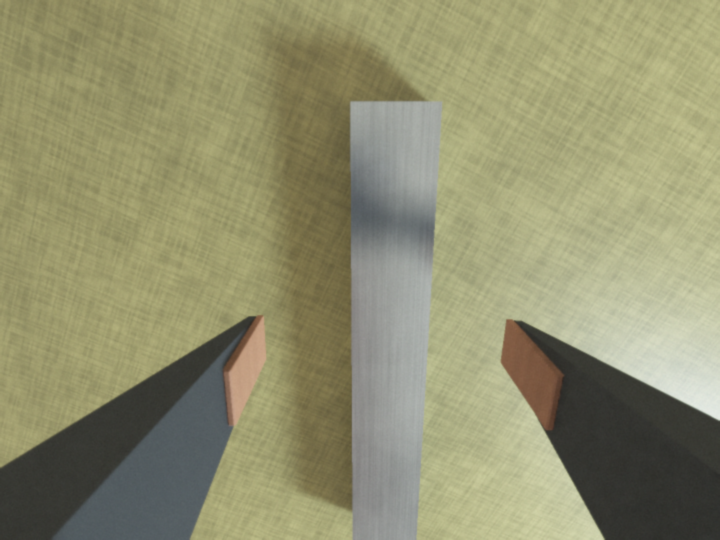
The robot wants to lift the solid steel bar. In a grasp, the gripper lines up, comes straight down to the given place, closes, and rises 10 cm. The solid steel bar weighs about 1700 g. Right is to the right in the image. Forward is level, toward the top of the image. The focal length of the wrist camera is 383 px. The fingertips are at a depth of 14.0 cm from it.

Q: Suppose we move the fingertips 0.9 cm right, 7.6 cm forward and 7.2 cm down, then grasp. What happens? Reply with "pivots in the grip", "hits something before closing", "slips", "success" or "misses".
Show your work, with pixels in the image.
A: Open fingertips: (306, 129) and (484, 132)
Their height above the table: 0.5 cm
Way in: clear.
The fingers overlap it by 1.5 cm from their tips.
Width at the pads: 4.0 cm
Once gripped, the pads press on it head-on.
Weight: about 1700 g
Center of mass: (388, 351), 11.8 cm horizontally from the middle of where it's gripped
That's more twist than the pads can resist.
Answer: pivots in the grip

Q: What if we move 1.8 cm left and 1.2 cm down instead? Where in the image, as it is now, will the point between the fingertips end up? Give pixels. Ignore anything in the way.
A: (337, 325)

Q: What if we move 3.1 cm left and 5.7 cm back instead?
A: (304, 464)
